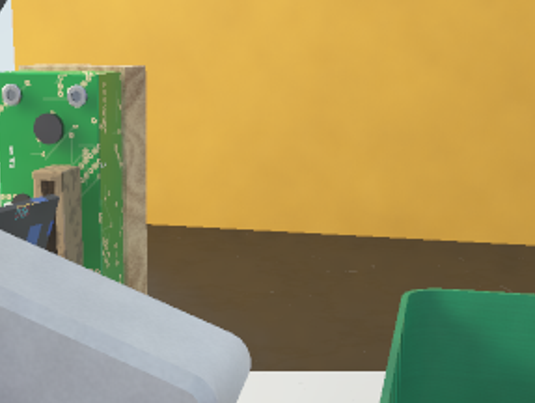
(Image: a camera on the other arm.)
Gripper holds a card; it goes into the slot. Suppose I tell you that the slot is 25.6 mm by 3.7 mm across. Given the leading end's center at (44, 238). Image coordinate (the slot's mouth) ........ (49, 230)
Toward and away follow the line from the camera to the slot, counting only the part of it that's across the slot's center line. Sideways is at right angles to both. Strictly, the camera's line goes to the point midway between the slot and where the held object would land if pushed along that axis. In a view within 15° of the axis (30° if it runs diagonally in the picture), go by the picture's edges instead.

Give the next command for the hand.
Swing the card's rear end 5 degrees toward the bottom of the picture and 10 degrees nearer to the camera, pivoting on its leading end. Roll it 20 degrees anticlockwise, as seen from its rear end. Shift the card 1.3 mm toward the top of the picture. Then guide it straight in.
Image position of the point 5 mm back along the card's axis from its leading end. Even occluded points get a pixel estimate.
(34, 242)
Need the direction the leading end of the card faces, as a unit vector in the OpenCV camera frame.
[0.42, -0.34, 0.84]
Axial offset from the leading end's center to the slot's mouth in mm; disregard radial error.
4.9 mm
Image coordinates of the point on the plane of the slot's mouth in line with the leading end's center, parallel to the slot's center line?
(51, 235)
